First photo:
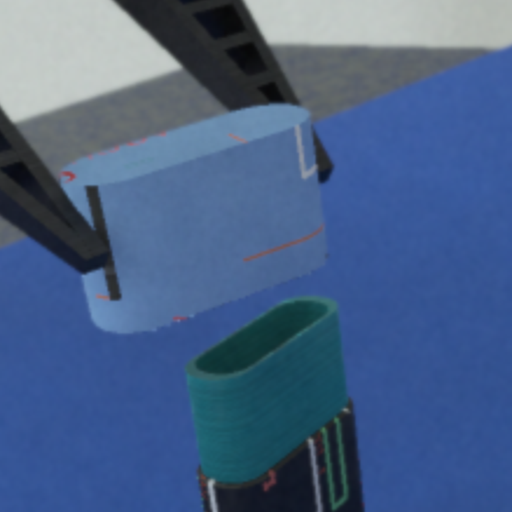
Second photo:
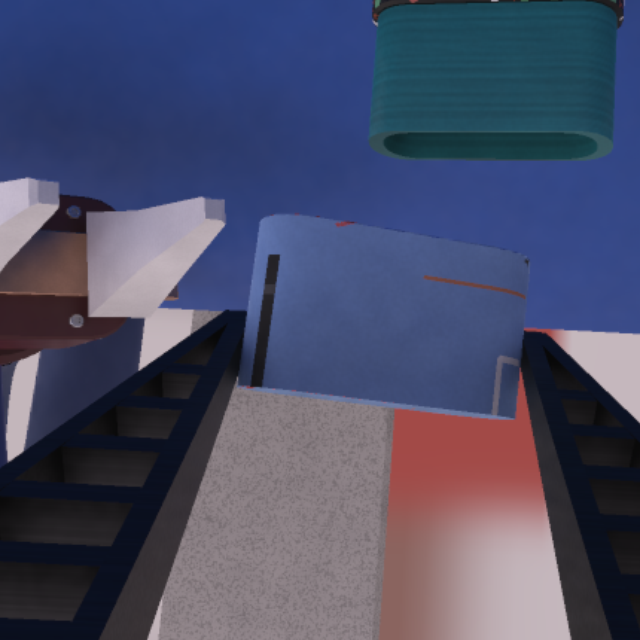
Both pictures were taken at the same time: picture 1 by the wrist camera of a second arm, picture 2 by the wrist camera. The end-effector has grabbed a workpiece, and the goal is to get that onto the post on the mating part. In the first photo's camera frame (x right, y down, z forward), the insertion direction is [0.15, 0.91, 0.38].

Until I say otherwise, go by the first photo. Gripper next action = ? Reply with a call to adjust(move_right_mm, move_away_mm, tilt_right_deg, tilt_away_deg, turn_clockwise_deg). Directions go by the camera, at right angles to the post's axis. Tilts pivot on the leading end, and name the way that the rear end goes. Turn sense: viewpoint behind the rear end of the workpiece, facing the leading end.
adjust(9.0, 13.0, 1, 3, -25)
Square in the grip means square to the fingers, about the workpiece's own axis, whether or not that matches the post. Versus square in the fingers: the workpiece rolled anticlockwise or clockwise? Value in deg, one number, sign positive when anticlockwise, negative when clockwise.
-11.9
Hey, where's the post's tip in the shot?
(264, 335)
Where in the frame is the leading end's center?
(212, 285)
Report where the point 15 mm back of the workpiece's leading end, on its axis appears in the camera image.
(199, 214)
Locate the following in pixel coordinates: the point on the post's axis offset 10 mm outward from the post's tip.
(258, 291)
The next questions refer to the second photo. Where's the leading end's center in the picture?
(398, 243)
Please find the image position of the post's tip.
(489, 146)
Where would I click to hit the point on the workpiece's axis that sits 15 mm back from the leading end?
(388, 324)
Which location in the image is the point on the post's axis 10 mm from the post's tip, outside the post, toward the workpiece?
(486, 199)
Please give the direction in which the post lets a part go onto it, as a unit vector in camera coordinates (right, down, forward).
[0.06, -0.99, 0.16]
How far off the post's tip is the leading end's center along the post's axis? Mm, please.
17.8 mm
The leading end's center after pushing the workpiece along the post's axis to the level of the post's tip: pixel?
(405, 149)
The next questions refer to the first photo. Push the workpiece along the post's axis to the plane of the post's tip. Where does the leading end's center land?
(224, 367)
